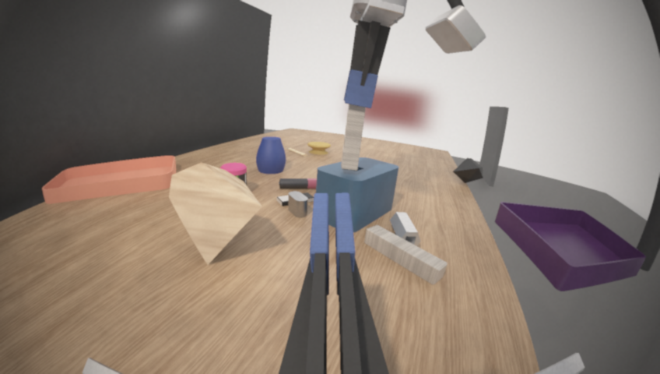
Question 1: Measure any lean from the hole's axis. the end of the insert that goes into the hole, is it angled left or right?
left
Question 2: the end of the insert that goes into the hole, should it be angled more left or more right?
right
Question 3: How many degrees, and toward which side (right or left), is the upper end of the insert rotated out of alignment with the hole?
2° to the right
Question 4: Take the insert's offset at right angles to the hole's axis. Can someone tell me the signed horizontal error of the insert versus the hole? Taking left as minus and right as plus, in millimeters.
-4.6 mm
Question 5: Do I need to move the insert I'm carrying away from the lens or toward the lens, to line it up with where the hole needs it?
I need to move it away from the lens.
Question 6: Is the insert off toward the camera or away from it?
toward
